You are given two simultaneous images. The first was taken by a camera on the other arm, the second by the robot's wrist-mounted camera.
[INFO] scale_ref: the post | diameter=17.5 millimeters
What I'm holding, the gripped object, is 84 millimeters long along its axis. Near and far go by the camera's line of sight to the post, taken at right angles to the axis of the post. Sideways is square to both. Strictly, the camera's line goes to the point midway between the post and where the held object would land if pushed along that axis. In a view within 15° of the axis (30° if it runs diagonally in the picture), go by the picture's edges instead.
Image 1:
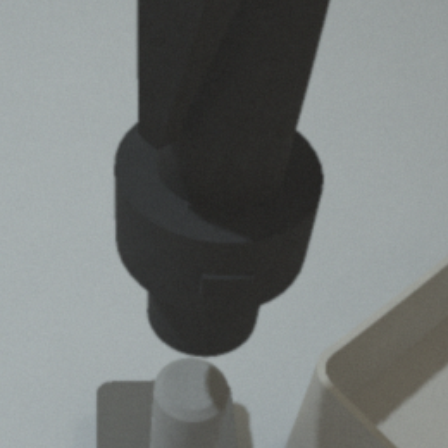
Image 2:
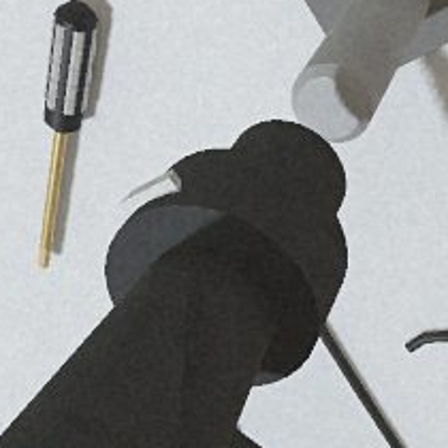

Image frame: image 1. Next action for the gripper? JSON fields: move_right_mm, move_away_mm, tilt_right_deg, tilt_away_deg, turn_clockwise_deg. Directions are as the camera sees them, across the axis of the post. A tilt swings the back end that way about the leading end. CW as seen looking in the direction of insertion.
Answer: {"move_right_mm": 0.0, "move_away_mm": 0.0, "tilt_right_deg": 0, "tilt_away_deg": 0, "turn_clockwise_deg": 0}
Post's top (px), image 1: (192, 384)
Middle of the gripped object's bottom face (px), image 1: (202, 311)
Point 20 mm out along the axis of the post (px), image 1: (199, 334)
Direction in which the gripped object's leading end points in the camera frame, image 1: [0.05, 0.62, 0.78]
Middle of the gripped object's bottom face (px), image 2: (288, 175)
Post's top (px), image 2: (328, 108)
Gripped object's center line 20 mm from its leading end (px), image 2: (252, 234)
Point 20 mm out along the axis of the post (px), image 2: (300, 155)
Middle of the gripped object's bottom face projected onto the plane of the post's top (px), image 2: (328, 108)
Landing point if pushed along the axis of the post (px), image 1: (192, 384)
